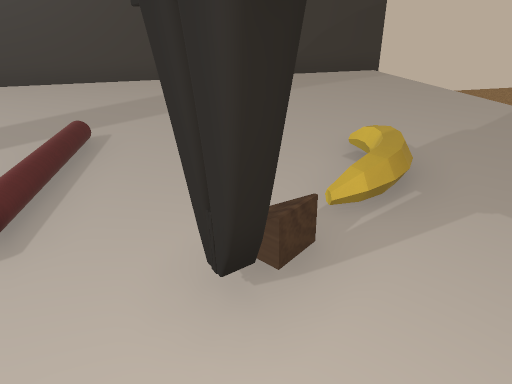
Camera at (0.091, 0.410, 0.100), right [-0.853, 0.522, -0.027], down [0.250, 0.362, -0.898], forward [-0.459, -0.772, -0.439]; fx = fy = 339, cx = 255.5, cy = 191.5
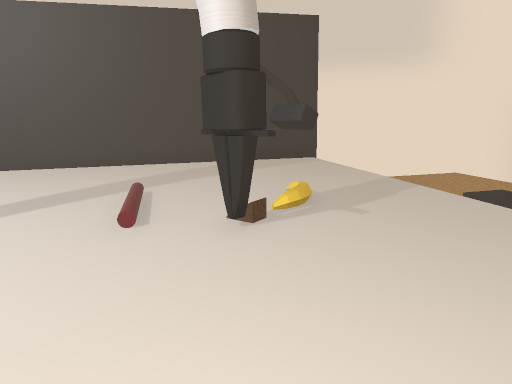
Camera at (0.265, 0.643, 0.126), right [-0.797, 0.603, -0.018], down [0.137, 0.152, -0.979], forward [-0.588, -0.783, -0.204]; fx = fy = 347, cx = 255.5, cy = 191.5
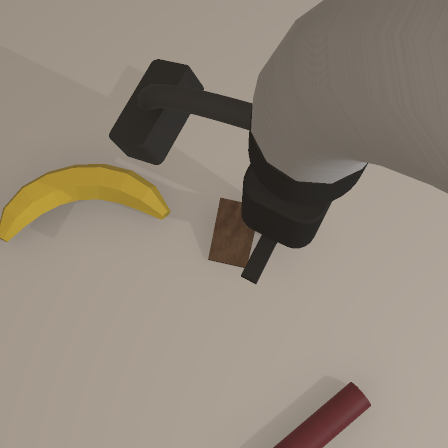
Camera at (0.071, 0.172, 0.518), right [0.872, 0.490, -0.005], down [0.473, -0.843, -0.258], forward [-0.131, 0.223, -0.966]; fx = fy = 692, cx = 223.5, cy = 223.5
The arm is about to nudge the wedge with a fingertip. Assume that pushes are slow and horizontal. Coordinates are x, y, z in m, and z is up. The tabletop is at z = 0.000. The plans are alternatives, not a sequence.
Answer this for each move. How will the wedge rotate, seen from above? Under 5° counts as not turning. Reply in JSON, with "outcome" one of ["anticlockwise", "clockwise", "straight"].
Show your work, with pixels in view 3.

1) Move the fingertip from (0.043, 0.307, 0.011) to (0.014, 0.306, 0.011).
Center of mass: (235, 227)
Path: (282, 228) to (248, 211)
Looking along the push, its line passes 0.015 m right of the center of mass.
Pushing on the right turns it counterclockwise.
Answer: {"outcome": "anticlockwise"}

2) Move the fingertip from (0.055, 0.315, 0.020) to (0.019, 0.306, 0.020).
Center of mass: (235, 227)
Path: (303, 224) to (254, 211)
Looking along the push, its line passes 0.013 m right of the center of mass.
Pushing on the right turns it counterclockwise.
Answer: {"outcome": "anticlockwise"}
